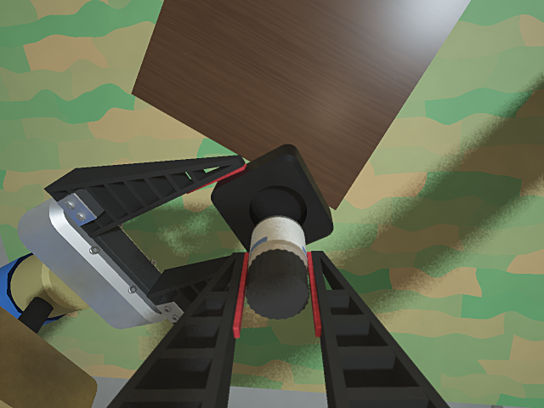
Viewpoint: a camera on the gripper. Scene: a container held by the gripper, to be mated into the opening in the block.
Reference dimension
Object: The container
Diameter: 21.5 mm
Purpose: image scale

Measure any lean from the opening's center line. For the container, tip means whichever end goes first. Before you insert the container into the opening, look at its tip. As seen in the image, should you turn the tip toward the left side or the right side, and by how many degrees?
The right side, 2 degrees

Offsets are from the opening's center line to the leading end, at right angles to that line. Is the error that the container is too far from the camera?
Yes

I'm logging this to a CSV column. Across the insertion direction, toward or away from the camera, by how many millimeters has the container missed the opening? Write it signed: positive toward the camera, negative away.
-2.4

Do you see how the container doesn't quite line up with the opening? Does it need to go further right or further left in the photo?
It needs to go further left.
